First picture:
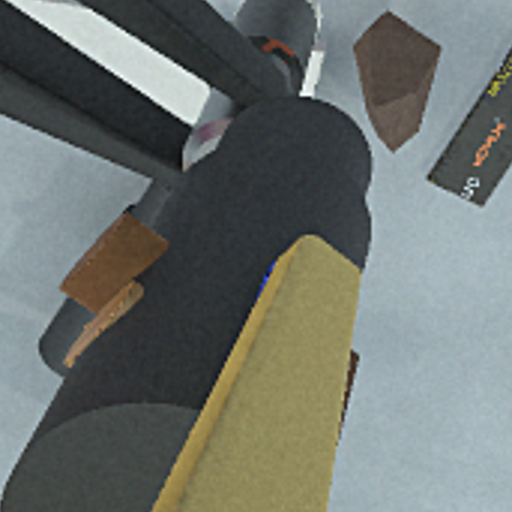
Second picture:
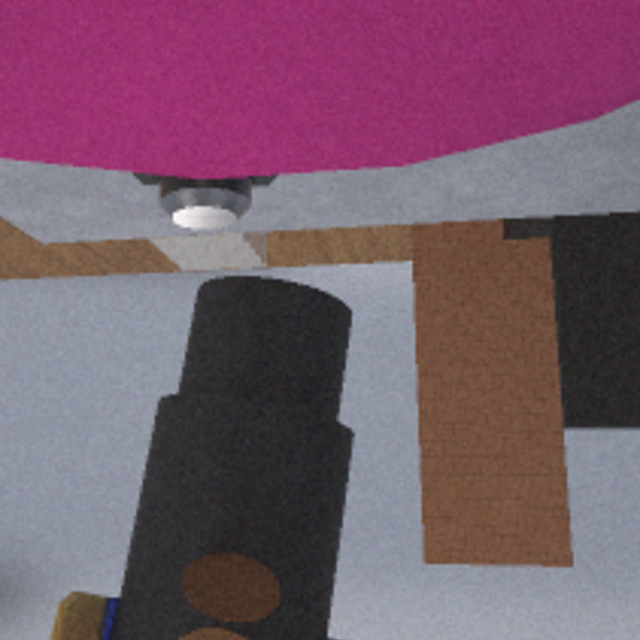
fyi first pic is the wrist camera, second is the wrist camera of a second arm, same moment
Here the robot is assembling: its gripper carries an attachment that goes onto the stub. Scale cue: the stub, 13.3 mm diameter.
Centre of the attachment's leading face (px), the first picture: [295, 164]
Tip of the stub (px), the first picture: [224, 164]
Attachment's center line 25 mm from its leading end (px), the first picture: [254, 264]
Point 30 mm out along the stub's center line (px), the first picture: [190, 255]
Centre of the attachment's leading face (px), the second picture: [274, 302]
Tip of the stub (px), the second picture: [204, 218]
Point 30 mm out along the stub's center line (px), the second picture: [201, 428]
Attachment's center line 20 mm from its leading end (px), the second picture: [252, 437]
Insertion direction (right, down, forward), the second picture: [0.01, -0.95, 0.31]
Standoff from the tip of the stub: 10.6 mm
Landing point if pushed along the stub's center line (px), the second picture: [274, 234]
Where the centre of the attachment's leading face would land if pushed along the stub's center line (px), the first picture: [301, 136]
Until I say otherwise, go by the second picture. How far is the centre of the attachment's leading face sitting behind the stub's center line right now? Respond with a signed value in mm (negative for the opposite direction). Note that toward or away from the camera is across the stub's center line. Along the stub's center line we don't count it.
6.5
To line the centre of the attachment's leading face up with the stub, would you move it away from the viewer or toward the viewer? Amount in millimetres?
Toward, 6.5 mm
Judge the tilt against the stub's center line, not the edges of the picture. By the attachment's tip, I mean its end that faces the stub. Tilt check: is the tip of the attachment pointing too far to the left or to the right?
right
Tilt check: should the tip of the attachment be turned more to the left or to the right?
left
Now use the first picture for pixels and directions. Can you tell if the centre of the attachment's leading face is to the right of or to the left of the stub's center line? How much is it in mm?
Right, 9.9 mm
